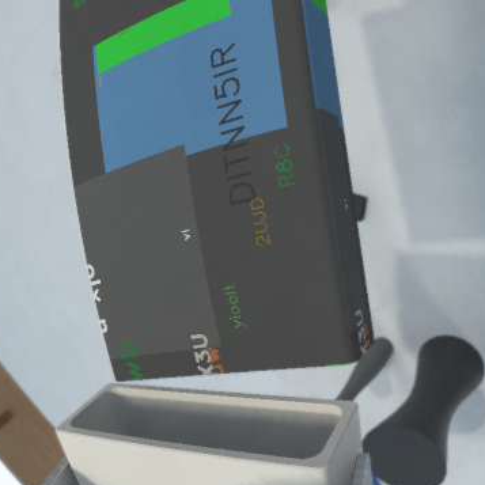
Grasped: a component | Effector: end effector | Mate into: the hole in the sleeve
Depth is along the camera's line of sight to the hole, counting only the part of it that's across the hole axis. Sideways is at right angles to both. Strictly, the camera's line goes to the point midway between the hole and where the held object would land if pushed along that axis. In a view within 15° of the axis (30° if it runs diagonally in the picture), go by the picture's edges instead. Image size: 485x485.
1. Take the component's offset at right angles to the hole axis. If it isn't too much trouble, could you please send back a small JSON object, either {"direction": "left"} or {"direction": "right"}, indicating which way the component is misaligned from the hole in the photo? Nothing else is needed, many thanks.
{"direction": "right"}
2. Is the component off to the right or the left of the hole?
It's off to the right.
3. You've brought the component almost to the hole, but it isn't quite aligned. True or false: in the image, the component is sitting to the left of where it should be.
False
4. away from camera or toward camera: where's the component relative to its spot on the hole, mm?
away from camera, 7.5 mm
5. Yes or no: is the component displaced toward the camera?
No
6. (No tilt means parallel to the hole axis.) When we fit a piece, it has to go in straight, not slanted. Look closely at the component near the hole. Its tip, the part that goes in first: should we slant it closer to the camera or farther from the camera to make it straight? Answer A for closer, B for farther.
B
